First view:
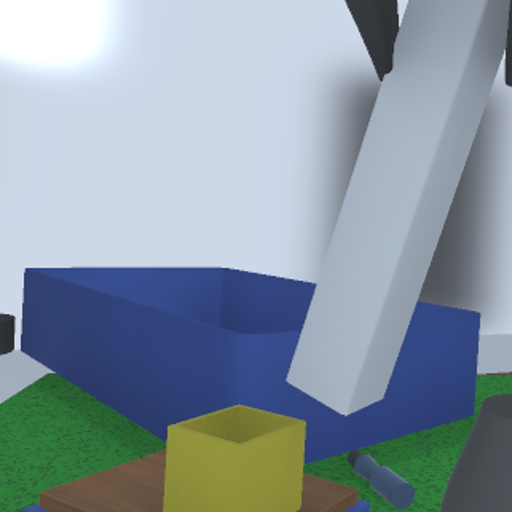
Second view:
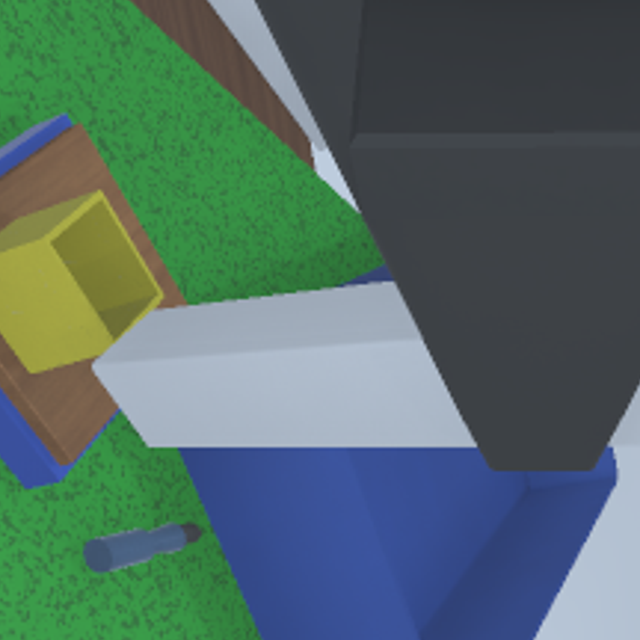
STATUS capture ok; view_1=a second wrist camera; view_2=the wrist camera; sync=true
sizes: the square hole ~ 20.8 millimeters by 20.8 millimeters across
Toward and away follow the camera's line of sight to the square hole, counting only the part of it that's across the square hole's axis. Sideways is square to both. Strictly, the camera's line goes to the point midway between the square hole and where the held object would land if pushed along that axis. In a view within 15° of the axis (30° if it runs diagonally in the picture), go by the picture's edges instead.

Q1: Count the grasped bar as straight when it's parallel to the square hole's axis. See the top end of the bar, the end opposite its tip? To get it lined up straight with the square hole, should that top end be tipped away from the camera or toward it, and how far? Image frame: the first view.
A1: Away from the camera, 11 degrees.

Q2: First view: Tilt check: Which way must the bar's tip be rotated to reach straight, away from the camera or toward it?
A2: The tip must be rotated 11° toward the camera.

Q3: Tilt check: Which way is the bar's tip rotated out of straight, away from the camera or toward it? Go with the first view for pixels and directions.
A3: The tip is rotated 11° away from the camera.

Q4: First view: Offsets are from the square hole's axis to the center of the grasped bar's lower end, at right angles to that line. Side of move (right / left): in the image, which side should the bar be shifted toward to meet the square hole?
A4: Left

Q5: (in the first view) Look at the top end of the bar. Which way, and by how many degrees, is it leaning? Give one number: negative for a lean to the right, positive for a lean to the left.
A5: -13°

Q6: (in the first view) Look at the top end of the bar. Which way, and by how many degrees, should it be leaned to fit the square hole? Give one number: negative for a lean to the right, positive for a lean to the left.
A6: +13°

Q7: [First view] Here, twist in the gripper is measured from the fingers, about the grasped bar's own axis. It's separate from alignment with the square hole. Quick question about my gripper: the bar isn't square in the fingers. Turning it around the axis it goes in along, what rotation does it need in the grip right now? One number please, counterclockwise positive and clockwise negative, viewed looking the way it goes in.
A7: 24°

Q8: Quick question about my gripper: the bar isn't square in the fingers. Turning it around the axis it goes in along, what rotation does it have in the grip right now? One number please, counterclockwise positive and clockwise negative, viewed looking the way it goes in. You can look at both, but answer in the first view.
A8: -24°

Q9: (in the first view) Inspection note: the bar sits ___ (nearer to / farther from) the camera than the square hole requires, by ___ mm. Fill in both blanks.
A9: Farther from, 3.1 mm

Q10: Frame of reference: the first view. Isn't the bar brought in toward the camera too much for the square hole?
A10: No
